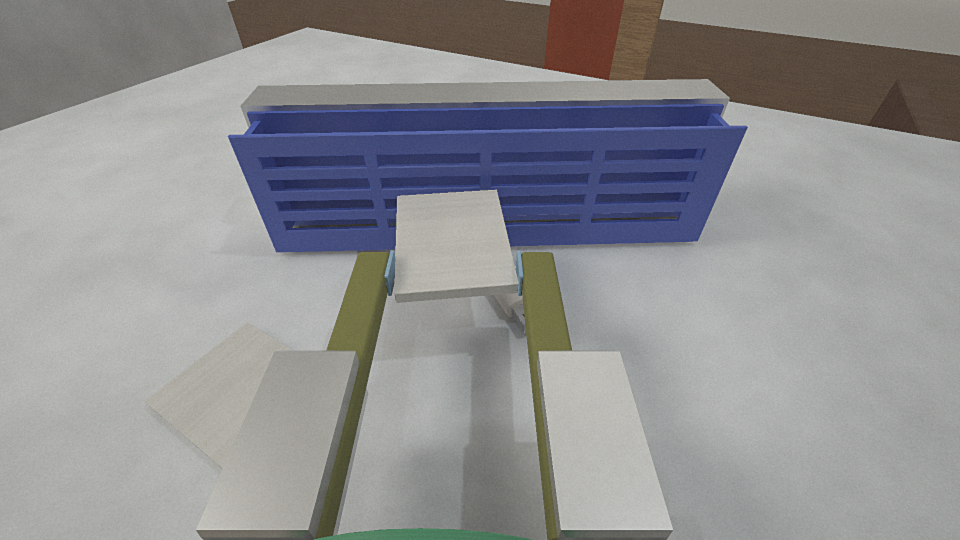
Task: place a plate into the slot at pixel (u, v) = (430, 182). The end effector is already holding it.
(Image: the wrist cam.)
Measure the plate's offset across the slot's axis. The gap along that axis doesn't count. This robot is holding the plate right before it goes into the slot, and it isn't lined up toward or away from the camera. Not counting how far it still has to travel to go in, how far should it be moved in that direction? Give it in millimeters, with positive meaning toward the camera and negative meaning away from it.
+2 mm
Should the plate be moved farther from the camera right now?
No
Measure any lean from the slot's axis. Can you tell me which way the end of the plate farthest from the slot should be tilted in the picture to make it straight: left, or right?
Left
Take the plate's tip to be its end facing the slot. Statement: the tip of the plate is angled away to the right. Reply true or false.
false
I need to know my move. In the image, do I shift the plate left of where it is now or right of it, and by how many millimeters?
Left of it, 8 mm
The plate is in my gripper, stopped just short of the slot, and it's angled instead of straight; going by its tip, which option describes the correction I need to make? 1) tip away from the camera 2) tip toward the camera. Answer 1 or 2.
1
